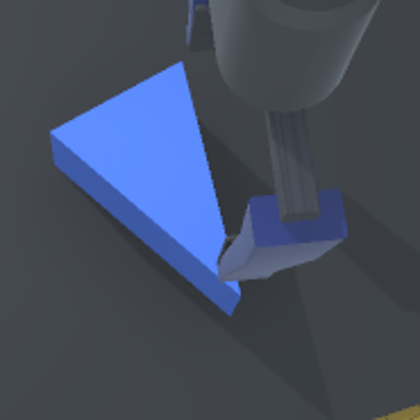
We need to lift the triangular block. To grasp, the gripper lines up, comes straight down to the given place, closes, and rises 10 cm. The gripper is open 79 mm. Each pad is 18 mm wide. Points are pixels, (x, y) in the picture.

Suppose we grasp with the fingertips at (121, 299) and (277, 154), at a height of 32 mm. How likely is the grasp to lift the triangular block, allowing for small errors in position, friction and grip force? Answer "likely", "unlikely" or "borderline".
borderline
